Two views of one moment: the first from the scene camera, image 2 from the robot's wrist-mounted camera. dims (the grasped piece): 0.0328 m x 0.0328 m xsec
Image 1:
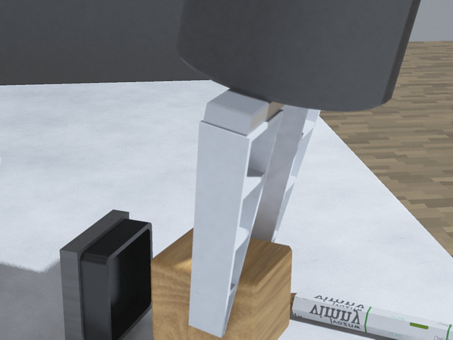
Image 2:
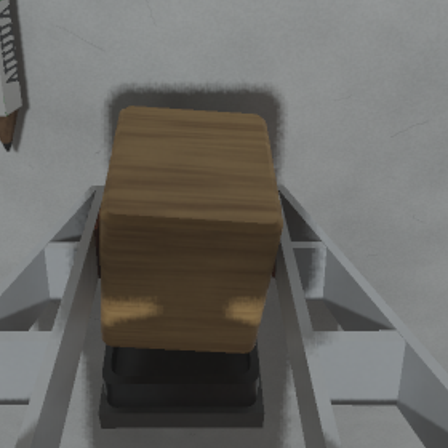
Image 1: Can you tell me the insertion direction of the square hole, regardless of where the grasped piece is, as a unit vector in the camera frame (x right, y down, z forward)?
[-0.94, -0.13, 0.33]

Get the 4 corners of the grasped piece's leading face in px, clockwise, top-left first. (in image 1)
(150, 259), (193, 227), (193, 301), (152, 338)

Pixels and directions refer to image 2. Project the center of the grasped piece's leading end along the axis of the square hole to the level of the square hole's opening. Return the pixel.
(181, 324)

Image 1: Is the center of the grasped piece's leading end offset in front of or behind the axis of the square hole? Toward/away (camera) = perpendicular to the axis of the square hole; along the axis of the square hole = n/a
In front

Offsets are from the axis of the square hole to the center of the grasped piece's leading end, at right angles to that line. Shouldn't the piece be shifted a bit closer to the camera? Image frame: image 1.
No

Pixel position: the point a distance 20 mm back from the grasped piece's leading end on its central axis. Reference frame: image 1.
(223, 293)

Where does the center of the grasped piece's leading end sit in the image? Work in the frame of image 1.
(173, 281)

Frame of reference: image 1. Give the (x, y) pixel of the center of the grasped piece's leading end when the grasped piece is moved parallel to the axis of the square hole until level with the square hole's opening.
(131, 273)

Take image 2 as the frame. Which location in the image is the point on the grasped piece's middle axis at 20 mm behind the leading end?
(186, 224)

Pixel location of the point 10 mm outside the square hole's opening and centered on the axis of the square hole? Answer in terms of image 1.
(156, 289)

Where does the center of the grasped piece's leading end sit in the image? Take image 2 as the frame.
(180, 282)

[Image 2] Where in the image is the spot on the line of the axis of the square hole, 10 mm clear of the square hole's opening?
(180, 283)

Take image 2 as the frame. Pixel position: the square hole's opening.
(181, 308)

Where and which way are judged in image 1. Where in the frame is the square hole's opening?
(131, 284)

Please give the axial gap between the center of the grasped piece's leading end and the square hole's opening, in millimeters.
17 mm

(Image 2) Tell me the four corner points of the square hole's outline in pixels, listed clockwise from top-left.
(125, 253), (240, 253), (251, 375), (109, 376)

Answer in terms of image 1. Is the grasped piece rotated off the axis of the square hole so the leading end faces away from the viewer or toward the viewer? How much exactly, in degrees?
Away, 5 degrees

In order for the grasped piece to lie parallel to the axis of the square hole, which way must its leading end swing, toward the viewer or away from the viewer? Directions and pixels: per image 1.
Toward

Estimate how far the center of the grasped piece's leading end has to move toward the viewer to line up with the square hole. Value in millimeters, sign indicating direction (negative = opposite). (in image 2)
-4
